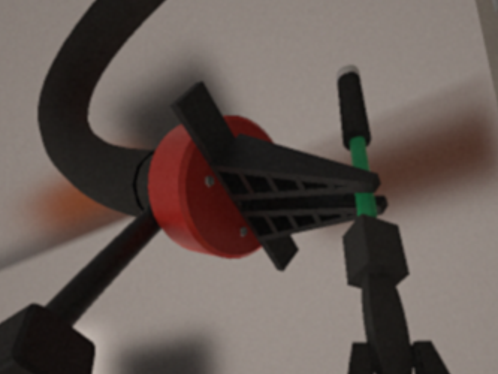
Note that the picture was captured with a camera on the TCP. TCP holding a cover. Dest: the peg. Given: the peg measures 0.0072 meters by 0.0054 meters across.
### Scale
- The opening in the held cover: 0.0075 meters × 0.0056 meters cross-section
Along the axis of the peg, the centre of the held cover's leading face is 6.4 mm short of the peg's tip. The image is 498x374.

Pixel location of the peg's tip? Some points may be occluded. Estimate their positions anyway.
[368, 219]
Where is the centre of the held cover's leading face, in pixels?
[369, 231]
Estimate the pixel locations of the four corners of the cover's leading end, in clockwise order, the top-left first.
[361, 212], [399, 224], [377, 248], [340, 237]
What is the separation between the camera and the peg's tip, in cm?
15.5 cm
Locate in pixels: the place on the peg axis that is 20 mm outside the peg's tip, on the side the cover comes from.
[373, 257]
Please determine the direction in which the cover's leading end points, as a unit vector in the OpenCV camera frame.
[0.01, -0.80, 0.60]
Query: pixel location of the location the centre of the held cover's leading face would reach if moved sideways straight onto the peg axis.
[369, 230]
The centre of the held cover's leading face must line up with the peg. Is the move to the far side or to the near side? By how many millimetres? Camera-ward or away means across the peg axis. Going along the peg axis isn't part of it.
0 mm
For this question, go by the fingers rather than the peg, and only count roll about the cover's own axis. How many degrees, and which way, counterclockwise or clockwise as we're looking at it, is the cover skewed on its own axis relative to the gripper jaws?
25 degrees clockwise
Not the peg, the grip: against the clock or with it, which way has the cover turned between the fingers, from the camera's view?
with
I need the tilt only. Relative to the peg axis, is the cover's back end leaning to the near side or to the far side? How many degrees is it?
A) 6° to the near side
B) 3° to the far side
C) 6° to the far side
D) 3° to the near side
C
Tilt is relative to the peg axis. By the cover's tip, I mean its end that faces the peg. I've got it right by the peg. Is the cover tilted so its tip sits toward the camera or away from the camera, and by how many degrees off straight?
Tip toward the camera, 6°
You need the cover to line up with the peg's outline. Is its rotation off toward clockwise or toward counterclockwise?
It's off toward clockwise.
